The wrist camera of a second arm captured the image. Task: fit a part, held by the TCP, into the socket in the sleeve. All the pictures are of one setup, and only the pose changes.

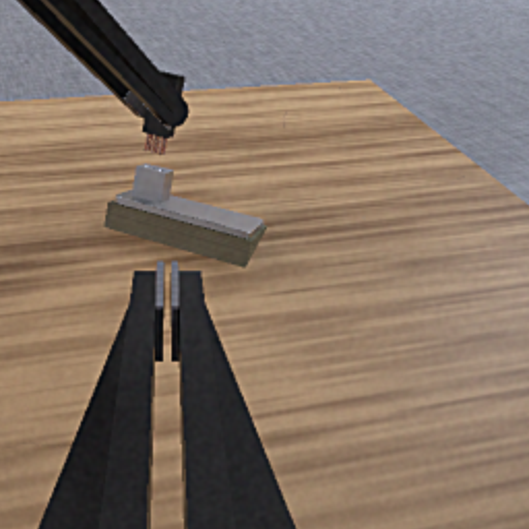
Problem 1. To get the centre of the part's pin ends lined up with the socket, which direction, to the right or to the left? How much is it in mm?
Right, 1.6 mm

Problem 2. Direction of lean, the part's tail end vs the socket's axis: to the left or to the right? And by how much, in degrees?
Right, 2 degrees

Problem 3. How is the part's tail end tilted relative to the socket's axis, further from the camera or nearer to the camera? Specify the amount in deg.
Nearer, 1 degree

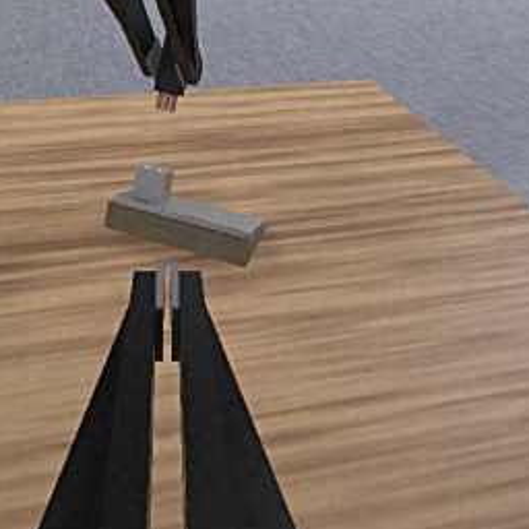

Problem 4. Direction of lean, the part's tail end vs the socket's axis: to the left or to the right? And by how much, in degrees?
Right, 3 degrees

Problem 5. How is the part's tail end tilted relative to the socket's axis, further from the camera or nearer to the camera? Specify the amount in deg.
0 degrees

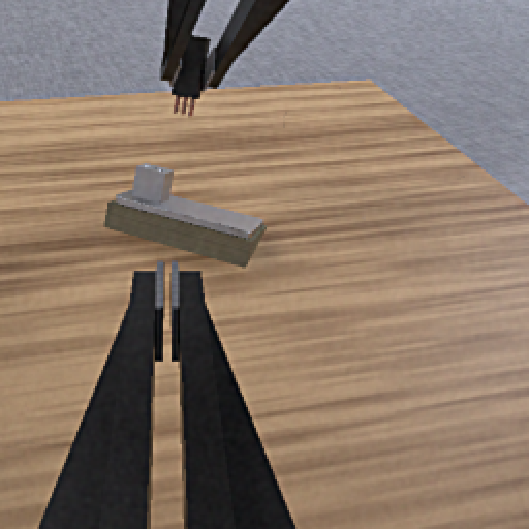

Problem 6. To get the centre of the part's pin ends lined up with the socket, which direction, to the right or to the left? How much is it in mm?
Left, 8.1 mm

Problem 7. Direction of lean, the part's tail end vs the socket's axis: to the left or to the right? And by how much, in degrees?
0 degrees

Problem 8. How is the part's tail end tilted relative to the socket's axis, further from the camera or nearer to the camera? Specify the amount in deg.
0 degrees

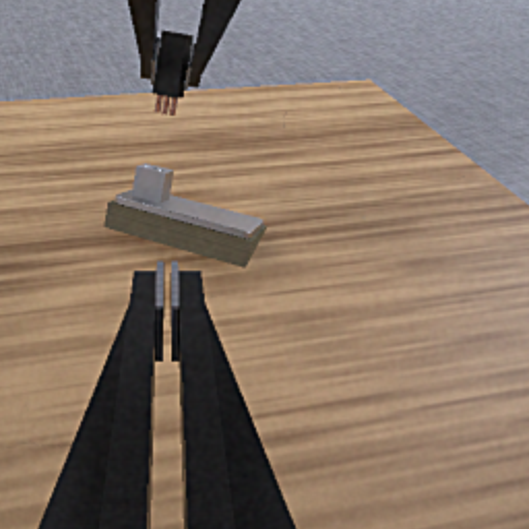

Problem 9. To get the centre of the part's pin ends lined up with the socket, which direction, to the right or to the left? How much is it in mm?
Left, 0.1 mm

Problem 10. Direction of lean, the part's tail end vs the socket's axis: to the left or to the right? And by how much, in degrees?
0 degrees

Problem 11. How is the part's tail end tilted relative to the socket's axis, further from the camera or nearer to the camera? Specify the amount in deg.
0 degrees

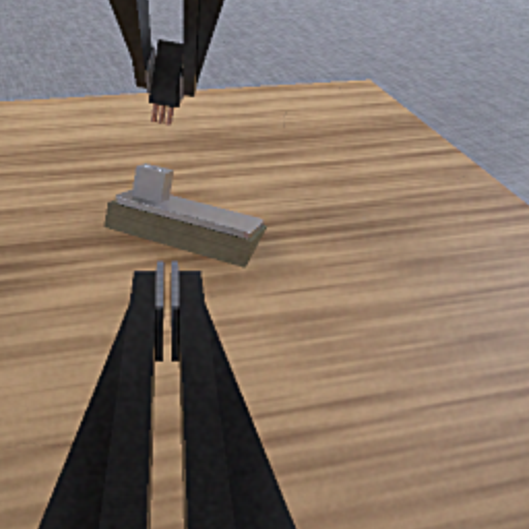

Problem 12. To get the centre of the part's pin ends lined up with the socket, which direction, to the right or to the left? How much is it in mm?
Right, 0.7 mm

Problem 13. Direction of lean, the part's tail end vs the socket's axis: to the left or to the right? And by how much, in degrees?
0 degrees

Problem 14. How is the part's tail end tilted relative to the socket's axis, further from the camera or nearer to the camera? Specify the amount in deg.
0 degrees
